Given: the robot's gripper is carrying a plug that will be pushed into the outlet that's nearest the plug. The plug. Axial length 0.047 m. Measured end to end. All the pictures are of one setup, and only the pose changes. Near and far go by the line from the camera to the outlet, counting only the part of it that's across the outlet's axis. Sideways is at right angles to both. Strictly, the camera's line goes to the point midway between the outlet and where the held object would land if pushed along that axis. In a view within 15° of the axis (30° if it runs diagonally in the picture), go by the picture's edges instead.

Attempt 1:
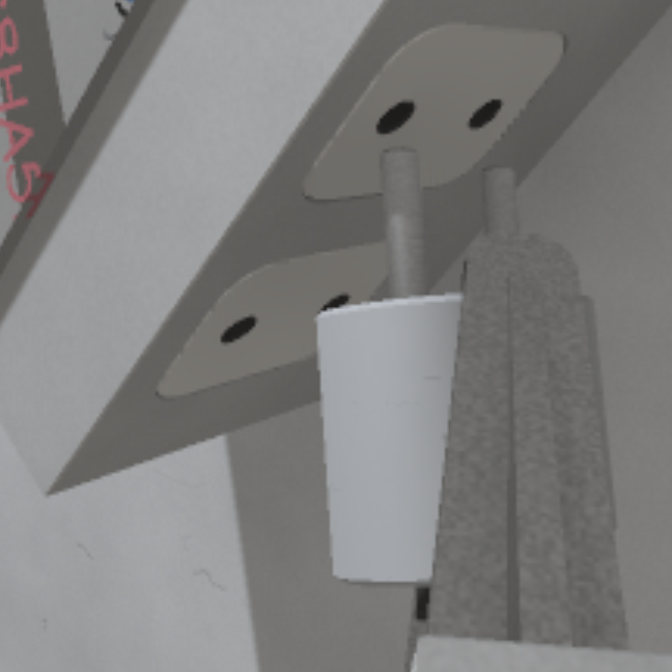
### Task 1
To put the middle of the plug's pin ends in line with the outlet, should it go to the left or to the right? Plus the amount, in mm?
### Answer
Right, 2.7 mm
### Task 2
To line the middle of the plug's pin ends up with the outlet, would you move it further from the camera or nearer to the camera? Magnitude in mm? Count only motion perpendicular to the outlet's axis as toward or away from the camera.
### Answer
Further, 4.5 mm
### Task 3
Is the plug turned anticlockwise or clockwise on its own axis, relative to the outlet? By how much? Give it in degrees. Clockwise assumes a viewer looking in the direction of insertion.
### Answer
Clockwise, 2°
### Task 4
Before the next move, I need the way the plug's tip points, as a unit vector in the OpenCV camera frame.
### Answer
[-0.09, -0.99, 0.14]

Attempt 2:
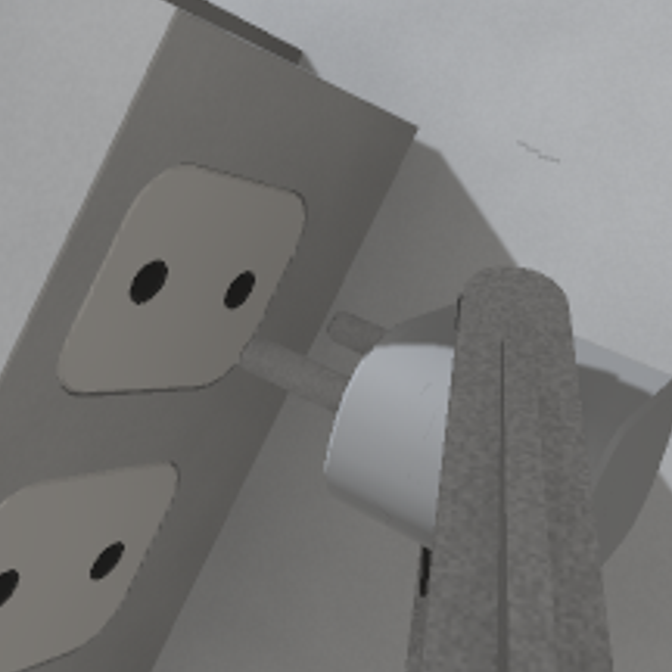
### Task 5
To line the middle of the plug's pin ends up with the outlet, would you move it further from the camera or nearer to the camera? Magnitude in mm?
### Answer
Nearer, 8.4 mm
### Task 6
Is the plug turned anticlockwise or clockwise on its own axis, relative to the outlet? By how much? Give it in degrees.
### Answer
Anticlockwise, 12°
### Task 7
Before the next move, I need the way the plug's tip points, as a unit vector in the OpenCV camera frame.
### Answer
[-0.88, -0.34, 0.32]
